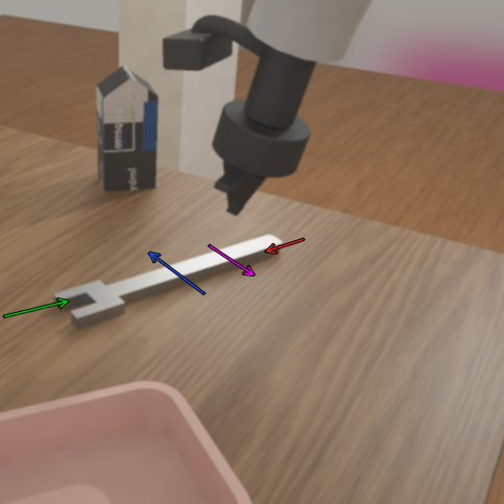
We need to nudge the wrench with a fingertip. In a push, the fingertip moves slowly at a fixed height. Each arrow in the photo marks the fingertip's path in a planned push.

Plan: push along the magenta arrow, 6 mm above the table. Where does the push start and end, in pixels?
From (209, 245) to (253, 274)

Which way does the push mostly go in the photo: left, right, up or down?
right

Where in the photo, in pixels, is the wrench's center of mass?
(169, 277)

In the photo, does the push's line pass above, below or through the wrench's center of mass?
Above it

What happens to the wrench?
It slides, and turns clockwise by about 25° (seen from above).
